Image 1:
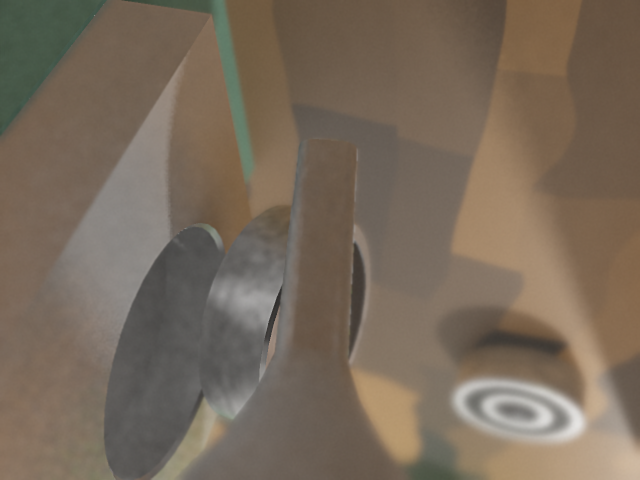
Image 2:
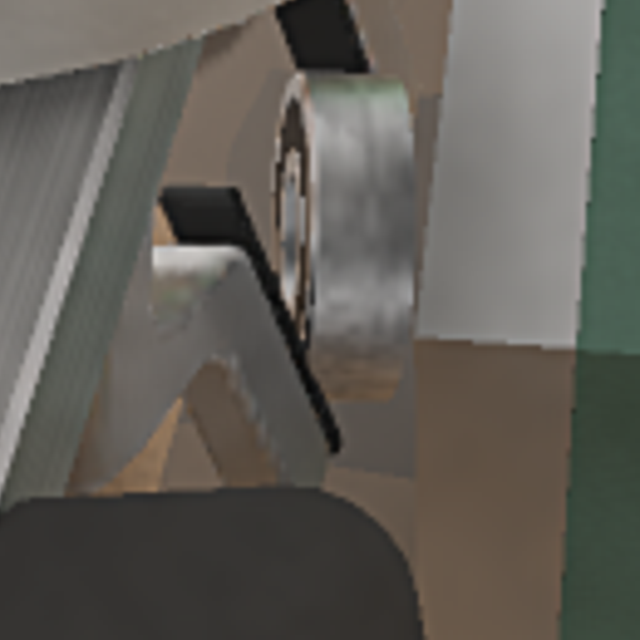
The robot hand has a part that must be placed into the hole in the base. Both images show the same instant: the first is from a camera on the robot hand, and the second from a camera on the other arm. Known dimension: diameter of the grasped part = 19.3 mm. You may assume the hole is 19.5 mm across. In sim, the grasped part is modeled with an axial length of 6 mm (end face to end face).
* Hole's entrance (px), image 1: (176, 352)
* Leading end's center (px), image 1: (265, 311)
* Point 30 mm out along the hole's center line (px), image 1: (580, 458)
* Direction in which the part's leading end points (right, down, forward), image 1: [-0.88, -0.22, 0.43]
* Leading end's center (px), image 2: (388, 237)
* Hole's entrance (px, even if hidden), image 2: (448, 230)
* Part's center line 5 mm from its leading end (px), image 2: (304, 236)
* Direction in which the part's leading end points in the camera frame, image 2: [0.97, 0.02, 0.23]
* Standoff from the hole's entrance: 3.9 mm
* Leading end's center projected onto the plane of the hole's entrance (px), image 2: (455, 242)
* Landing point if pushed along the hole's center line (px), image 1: (224, 301)
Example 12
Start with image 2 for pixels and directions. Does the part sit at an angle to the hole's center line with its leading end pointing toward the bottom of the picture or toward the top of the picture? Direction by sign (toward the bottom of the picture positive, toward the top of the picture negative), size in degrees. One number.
-3
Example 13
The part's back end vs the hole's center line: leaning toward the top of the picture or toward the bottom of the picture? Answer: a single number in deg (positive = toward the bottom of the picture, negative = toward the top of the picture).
3
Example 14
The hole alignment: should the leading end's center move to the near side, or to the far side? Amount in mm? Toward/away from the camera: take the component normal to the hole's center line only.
Near side, 9.3 mm
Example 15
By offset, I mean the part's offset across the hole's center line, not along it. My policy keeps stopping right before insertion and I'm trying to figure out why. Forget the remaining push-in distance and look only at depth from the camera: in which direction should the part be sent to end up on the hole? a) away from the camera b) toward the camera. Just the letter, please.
b
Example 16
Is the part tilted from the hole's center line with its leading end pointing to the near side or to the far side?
Far side
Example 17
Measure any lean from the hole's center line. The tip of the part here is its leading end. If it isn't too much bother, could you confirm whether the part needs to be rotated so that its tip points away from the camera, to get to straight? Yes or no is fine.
No
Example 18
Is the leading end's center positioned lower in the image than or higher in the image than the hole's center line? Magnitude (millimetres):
Lower, 0.7 mm
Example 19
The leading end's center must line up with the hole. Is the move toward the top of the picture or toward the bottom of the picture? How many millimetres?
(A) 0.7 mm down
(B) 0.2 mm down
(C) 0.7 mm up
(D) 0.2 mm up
C
